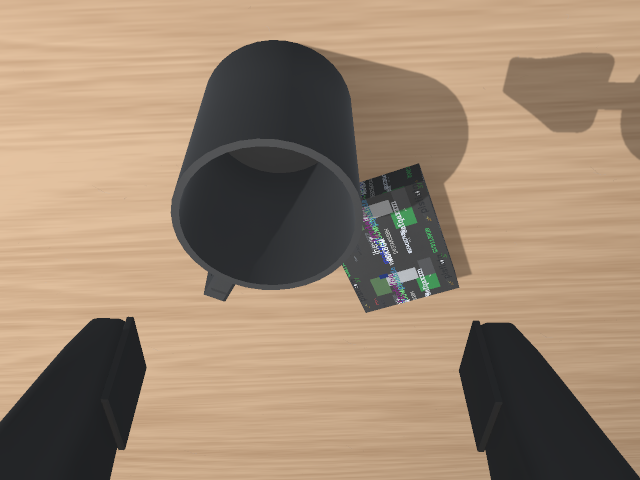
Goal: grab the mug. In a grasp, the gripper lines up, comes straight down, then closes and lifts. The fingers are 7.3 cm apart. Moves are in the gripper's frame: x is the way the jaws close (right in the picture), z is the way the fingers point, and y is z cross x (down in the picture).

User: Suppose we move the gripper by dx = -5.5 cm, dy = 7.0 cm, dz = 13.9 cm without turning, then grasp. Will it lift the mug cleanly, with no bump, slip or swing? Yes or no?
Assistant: Yes

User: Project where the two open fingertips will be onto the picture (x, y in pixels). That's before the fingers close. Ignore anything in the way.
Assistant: (113, 209) and (266, 212)

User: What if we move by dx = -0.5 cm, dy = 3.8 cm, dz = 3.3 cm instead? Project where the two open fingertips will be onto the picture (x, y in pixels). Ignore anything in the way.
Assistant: (169, 338) and (405, 340)

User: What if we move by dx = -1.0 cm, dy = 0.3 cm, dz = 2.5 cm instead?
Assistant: (124, 274) and (404, 277)

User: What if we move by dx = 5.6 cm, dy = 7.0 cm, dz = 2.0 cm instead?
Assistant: (361, 436) and (582, 437)

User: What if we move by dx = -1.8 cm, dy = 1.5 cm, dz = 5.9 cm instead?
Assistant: (131, 228) and (362, 231)

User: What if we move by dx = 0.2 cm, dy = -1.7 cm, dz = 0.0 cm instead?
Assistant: (135, 288) and (488, 292)
